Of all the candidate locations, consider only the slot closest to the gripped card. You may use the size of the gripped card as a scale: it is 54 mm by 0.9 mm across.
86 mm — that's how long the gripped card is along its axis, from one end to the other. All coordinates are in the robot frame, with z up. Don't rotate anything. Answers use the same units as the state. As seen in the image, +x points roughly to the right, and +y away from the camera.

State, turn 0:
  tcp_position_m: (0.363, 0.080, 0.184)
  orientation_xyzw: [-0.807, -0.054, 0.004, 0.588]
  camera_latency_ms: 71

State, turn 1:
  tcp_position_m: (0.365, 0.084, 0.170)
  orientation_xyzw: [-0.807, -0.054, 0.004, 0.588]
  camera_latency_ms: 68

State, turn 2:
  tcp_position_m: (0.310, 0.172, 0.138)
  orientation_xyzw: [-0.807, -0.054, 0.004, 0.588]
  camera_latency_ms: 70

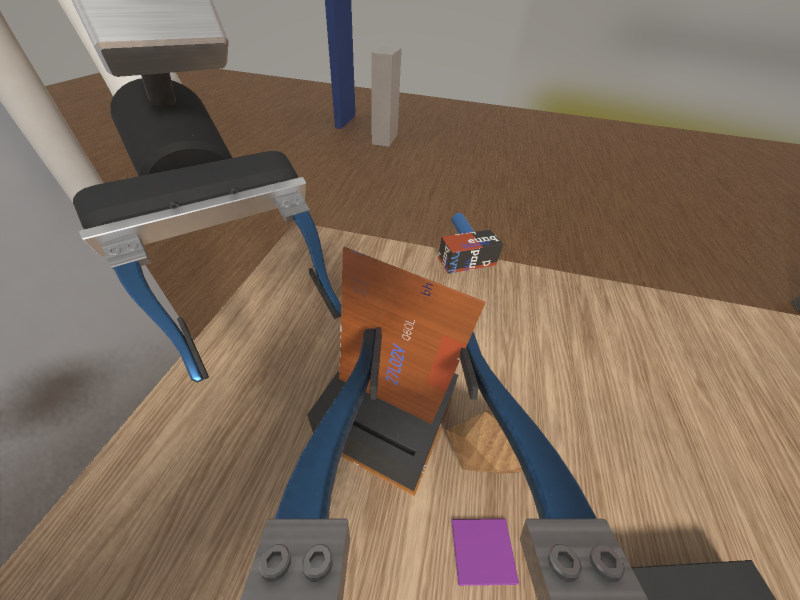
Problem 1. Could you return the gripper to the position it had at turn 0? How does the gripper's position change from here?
(0.053, -0.092, 0.046)
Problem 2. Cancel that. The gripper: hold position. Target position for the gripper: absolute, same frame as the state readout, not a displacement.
(0.310, 0.172, 0.138)
